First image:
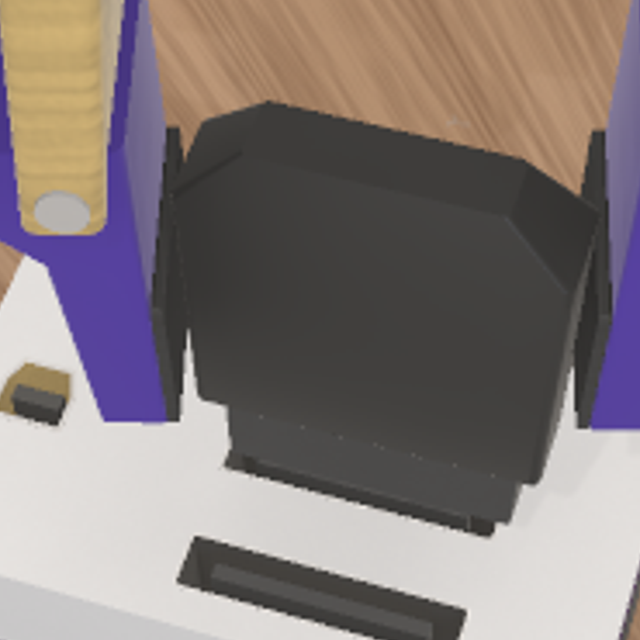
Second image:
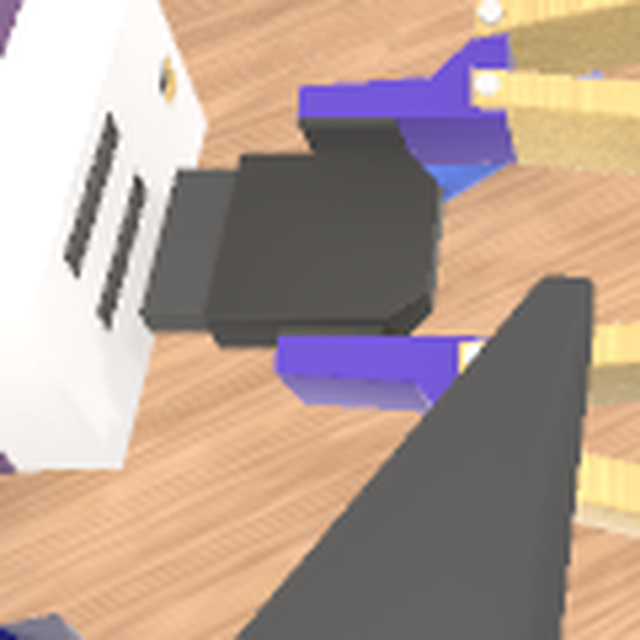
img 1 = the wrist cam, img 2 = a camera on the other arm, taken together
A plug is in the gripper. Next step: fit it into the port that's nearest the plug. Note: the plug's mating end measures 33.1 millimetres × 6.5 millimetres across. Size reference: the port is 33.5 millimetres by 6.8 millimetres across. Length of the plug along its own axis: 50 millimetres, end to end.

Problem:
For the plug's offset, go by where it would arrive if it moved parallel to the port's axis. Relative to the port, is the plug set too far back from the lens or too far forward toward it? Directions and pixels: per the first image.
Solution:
Too far forward toward the lens, 3.6 mm.
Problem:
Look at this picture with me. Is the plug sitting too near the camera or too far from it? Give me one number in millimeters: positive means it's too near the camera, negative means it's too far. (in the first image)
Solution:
+3.6 mm
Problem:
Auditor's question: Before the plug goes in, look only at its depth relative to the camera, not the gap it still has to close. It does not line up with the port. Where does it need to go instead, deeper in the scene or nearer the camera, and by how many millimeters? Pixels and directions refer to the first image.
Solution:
Deeper in the scene, 3.6 mm
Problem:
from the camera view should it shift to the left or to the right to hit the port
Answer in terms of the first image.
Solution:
to the left
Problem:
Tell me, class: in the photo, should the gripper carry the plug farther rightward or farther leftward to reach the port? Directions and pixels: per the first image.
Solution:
It should carry it farther leftward.
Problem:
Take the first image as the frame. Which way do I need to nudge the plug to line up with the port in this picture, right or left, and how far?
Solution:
Left, 1.4 mm
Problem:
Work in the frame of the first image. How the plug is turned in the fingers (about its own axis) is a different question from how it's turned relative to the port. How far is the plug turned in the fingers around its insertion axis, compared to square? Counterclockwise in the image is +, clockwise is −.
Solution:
-16°
